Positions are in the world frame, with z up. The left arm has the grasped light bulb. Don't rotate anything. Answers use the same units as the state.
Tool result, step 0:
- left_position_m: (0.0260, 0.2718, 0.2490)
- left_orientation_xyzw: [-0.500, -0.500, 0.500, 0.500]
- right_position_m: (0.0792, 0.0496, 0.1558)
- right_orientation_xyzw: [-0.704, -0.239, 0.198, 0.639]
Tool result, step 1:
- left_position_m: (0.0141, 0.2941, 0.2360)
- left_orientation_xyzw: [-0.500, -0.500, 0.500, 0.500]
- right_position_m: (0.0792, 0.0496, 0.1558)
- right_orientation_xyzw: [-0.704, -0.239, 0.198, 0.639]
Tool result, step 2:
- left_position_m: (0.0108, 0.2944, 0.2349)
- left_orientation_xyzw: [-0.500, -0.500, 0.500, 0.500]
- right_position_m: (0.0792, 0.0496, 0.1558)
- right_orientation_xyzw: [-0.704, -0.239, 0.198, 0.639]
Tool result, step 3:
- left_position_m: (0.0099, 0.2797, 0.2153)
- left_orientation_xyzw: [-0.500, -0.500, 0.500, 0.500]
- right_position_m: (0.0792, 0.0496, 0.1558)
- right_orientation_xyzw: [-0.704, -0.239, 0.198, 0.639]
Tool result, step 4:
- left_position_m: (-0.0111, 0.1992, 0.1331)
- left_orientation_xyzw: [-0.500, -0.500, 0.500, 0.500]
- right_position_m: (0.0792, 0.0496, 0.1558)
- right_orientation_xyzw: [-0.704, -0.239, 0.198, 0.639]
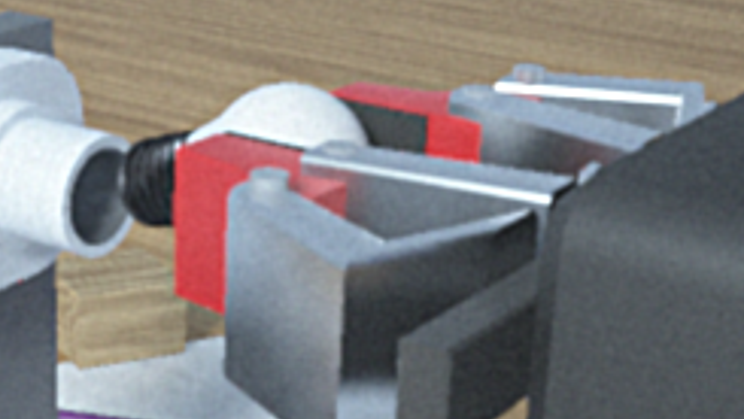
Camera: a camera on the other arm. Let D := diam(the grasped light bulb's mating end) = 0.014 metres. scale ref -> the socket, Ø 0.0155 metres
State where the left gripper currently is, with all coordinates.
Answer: (-0.0111, 0.1992, 0.1331)

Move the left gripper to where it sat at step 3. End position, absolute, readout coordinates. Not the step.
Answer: (0.0099, 0.2797, 0.2153)
